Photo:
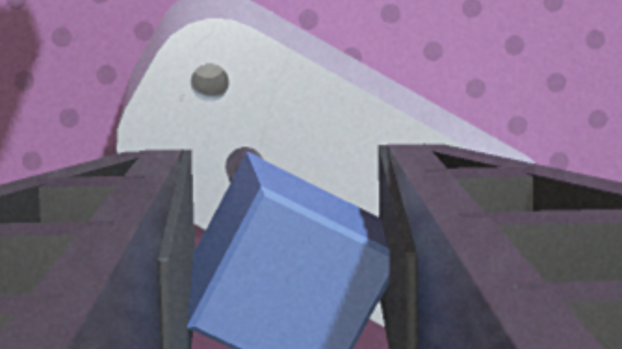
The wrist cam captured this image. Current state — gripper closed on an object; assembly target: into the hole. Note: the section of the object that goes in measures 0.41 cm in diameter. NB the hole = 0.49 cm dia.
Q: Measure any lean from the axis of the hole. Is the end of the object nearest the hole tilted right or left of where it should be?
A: left
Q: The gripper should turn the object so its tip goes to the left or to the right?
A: So the tip goes to the right.
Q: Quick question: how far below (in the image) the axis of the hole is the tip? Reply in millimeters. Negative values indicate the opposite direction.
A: 1.5
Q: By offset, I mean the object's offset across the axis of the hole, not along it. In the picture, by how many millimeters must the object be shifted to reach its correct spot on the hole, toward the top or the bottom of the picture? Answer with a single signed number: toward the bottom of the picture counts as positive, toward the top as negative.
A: -1.5 mm
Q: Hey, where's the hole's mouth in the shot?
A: (209, 82)
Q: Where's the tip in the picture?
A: (244, 166)
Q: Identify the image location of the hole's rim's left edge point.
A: (190, 82)
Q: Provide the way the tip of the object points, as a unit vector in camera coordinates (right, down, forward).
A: [-0.10, -0.21, 0.97]
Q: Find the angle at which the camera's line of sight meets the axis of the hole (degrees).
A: 10°
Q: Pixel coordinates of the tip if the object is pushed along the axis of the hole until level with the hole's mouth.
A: (235, 93)
